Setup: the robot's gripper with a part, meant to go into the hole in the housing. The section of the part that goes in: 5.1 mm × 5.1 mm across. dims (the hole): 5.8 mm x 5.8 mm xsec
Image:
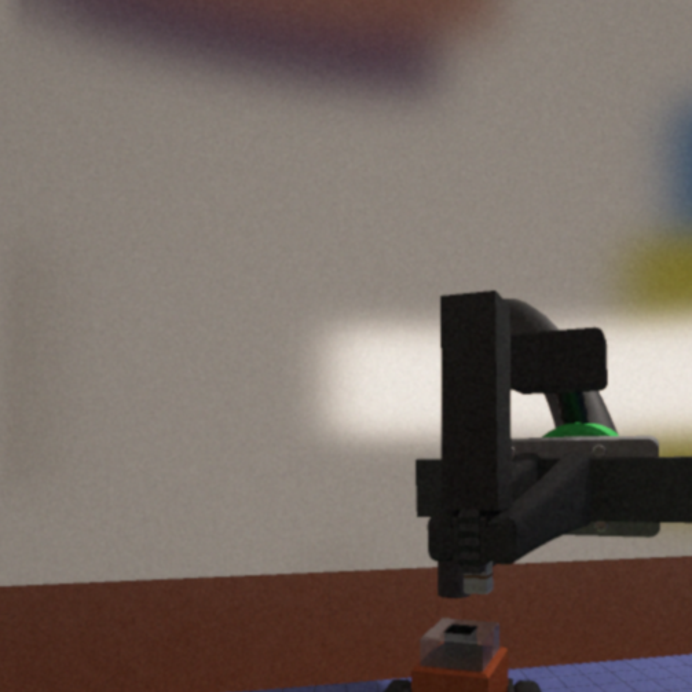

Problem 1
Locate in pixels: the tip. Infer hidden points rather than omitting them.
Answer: [478, 591]
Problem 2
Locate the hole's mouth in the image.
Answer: [460, 629]
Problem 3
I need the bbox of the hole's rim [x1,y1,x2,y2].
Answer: [443, 624, 477, 634]
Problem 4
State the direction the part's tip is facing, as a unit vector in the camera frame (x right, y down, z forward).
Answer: [0.01, 1.00, -0.06]
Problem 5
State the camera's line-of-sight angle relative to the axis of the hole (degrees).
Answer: 72
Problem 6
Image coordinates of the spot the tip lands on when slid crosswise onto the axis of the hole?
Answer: [459, 592]
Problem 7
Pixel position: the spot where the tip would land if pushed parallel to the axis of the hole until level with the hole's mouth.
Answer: [479, 628]
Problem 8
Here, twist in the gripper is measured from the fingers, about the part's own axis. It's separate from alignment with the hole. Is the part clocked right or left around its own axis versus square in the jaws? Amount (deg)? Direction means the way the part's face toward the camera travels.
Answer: Can't tell exactly from this view: somewhere between 10° left and 18° right. A closer look or another angle would help.
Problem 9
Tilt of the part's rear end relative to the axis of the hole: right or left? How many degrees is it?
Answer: 1° right
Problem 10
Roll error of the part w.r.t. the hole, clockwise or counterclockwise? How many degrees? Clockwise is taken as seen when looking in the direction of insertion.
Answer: Can't tell exactly from this view: somewhere between 13° clockwise and 15° counterclockwise. I'd look again from closer, or from another side.
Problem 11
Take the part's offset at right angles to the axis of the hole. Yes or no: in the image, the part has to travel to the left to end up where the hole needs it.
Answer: Yes
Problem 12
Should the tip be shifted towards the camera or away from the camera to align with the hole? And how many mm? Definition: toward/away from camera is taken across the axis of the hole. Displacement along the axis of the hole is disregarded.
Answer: 0.5 mm towards
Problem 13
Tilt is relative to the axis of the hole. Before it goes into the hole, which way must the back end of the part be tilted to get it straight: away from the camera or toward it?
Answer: The back end must be tilted 4° toward the camera.
